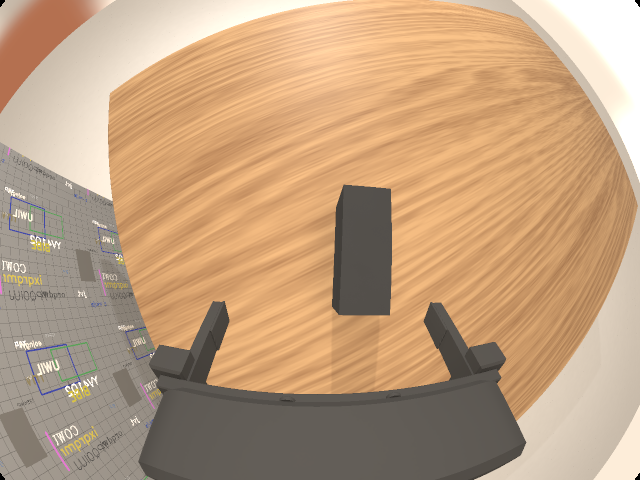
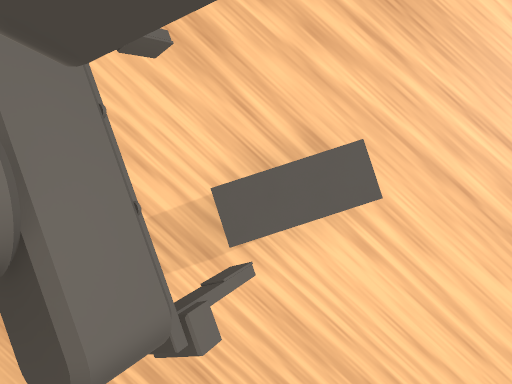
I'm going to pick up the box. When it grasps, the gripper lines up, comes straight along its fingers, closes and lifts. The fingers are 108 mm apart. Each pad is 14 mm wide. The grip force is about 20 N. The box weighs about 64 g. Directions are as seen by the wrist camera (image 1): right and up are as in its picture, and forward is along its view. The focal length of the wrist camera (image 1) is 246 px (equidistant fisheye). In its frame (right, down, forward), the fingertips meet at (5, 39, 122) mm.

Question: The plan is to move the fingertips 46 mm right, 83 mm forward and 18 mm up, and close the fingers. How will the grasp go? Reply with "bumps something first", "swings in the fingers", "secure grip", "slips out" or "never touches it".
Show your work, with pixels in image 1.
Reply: Open fingertips: (316, 264) and (435, 264)
Their height above the table: 43 mm
Way in: clear.
The fingers overlap it by 29 mm from their tips.
Width at the pads: 41 mm
Once gripped, the pads press on it head-on.
Weight: about 64 g
Center of mass: (359, 253)
The pads can hold that.
Answer: secure grip

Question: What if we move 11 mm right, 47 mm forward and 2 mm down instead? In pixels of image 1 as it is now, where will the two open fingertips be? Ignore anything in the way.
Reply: (266, 296) and (414, 296)

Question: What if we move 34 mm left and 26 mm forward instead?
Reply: (195, 296) and (360, 303)

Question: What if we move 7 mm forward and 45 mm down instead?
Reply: (239, 376) and (413, 374)

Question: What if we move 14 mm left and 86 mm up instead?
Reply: (205, 151) and (401, 154)

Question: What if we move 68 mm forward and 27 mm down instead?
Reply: (259, 320) and (391, 320)

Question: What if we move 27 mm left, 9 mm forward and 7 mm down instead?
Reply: (193, 314) and (376, 321)

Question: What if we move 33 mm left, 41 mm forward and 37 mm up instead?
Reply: (204, 240) and (358, 243)

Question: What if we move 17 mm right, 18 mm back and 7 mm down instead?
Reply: (250, 339) and (467, 330)
